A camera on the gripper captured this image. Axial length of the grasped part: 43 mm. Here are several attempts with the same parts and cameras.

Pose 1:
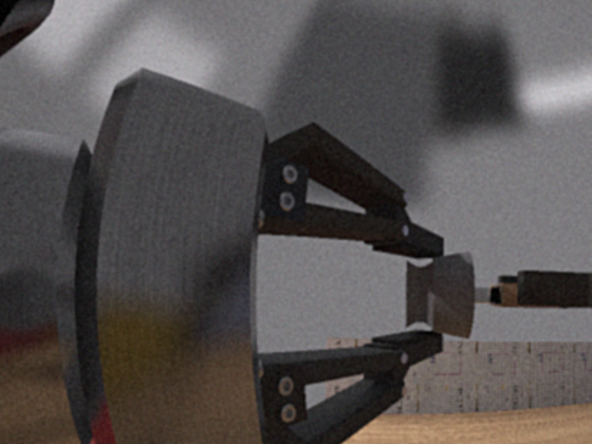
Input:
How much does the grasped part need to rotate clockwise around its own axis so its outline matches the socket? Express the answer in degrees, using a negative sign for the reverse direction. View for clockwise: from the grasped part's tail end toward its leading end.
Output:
0

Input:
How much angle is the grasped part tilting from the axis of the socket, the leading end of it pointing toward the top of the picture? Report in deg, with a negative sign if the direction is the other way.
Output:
0

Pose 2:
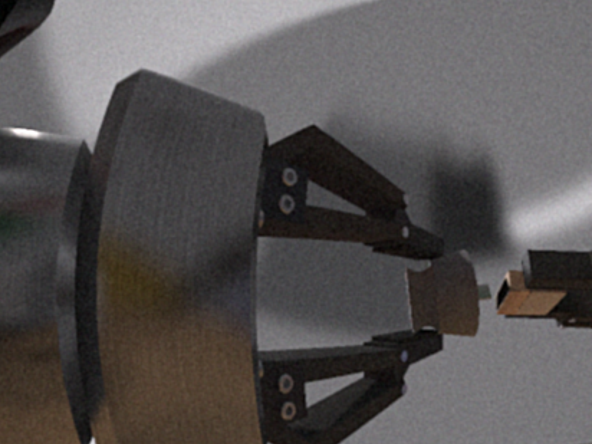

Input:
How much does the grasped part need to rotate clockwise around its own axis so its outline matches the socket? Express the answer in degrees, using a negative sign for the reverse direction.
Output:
-24

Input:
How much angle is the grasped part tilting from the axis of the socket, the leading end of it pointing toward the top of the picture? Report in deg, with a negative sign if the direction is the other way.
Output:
7

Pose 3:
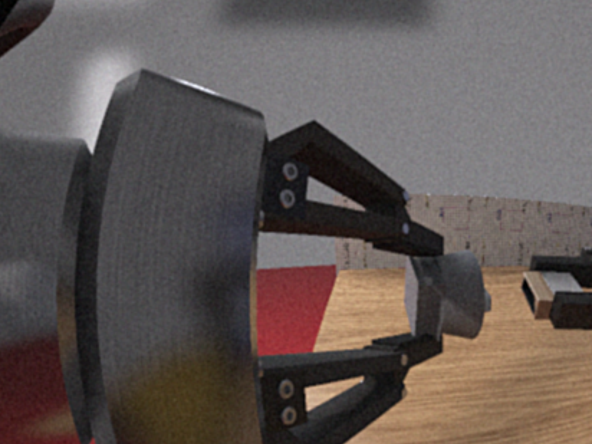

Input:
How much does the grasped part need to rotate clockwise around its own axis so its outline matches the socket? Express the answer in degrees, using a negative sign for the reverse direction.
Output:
4

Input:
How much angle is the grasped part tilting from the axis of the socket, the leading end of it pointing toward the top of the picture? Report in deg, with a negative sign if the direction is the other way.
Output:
1

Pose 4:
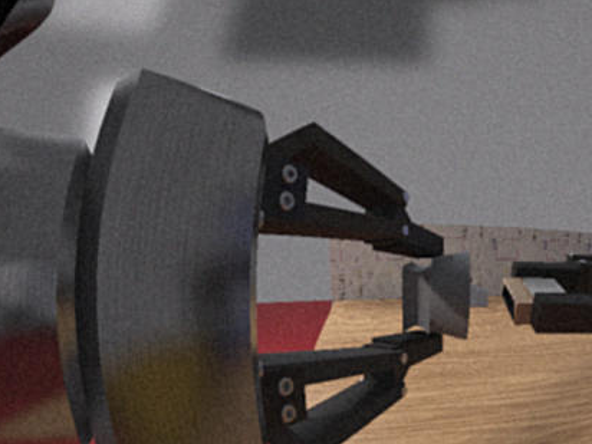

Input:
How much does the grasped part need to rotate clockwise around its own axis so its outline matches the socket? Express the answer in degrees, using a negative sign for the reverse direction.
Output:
16

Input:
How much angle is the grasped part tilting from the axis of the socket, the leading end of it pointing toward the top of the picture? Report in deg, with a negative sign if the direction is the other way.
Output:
-1

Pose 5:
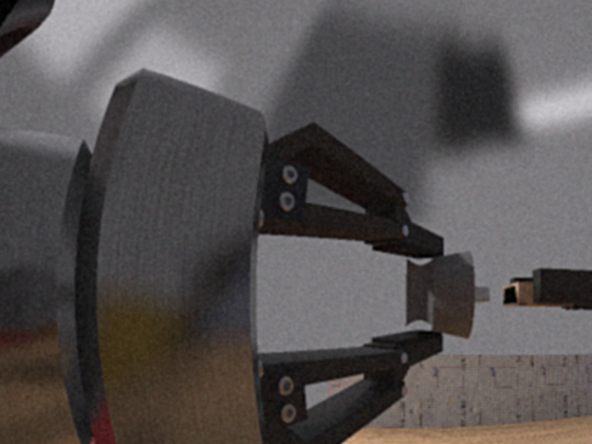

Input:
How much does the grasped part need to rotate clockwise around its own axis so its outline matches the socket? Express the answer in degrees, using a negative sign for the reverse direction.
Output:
0

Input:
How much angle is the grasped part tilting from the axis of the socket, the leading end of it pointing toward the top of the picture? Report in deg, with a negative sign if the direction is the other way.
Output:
0
